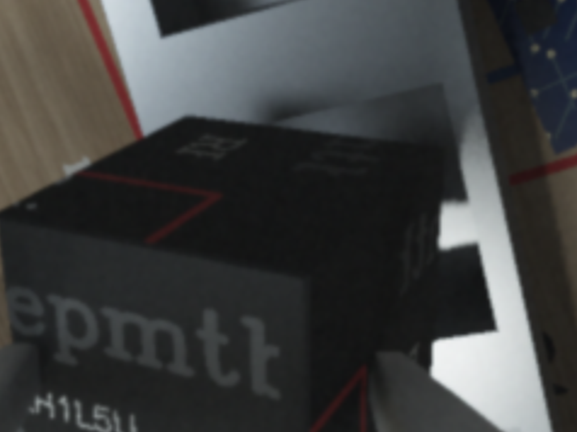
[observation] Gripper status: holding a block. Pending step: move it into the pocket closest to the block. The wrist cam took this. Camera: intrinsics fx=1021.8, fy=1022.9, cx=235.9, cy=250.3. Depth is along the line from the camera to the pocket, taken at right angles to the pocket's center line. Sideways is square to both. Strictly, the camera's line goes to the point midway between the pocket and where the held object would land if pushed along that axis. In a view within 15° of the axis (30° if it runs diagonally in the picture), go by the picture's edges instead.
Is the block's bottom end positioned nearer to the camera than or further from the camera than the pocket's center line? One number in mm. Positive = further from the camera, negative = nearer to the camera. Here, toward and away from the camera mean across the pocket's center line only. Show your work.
Leading end at (309, 257), pocket at (343, 236)
Gap along the axis ≈ 19.8 mm
Pushed straight in, it lands at (327, 225)
Its miss has a component of 1.8 px nearer to the camera
Scale that way ≈ 4.71 px/mm
Offset = 1.8 / 4.71 = 0.4 mm
Final answer: -0.4

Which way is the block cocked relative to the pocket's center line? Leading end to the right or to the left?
Right

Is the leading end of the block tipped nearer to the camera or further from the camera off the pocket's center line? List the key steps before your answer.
Leading end at (309, 257)
50 mm back along its center line: (164, 388)
If it were straight, that would be at (242, 376)
The difference has a component of 53.8 px further from the camera
At about 6.17 px/mm, that's 53.8 / 6.17 = 8.7 mm
Its rear end leans asin(8.7 / 50) = 10° that way, so its leading end points nearer to the camera
Final answer: Nearer

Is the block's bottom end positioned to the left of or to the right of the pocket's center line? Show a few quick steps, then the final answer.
Leading end at (309, 257), pocket at (343, 236)
Gap along the axis ≈ 19.8 mm
Pushed straight in, it lands at (327, 225)
Its miss has a component of 19.2 px to the left
Scale that way ≈ 5.02 px/mm
Offset = 19.2 / 5.02 = 3.8 mm
Final answer: Left

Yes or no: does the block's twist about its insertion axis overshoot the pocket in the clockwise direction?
Yes

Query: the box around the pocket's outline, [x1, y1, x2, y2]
[190, 81, 499, 370]

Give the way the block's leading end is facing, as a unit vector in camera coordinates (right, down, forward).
[0.47, -0.37, 0.80]

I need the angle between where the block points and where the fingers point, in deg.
29
